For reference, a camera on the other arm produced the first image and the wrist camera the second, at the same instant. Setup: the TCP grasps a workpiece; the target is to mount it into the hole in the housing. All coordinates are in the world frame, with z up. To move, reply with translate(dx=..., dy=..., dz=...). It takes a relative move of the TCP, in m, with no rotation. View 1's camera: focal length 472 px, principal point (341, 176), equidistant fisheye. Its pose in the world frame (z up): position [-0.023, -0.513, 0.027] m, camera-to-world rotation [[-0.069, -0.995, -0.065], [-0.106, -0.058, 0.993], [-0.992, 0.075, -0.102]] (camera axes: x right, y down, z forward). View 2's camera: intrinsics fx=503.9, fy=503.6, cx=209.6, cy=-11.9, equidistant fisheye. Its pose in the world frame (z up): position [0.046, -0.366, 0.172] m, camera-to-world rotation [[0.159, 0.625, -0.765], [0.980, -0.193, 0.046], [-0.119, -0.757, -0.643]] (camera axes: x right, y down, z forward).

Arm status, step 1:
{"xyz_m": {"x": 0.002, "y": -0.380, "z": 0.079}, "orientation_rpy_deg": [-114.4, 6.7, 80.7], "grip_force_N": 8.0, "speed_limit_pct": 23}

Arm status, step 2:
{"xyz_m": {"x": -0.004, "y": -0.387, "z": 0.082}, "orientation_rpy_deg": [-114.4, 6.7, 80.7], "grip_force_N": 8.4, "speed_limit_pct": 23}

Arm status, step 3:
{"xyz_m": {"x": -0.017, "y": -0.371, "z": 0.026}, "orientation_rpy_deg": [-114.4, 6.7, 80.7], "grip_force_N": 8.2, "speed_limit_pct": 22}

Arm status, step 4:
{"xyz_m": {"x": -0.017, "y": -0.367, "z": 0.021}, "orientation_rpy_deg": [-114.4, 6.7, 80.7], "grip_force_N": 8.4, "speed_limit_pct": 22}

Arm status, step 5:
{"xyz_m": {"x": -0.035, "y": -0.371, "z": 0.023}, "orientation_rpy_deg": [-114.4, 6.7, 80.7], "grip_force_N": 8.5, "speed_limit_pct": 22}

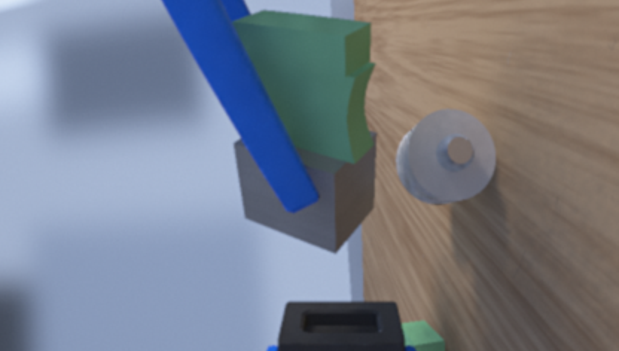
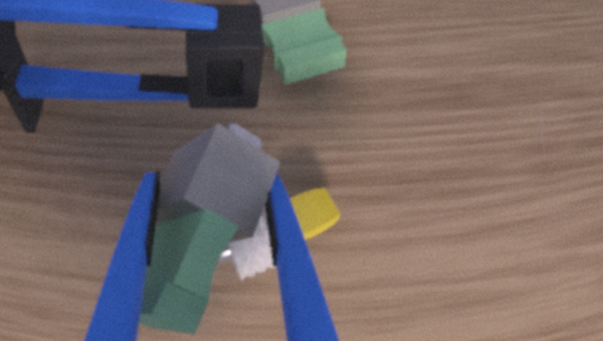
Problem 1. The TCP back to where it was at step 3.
translate(dx=0.018, dy=0.000, dz=0.003)
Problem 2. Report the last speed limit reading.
22%
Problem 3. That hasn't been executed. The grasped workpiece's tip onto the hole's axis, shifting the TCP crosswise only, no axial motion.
translate(dx=-0.001, dy=-0.002, dz=-0.010)
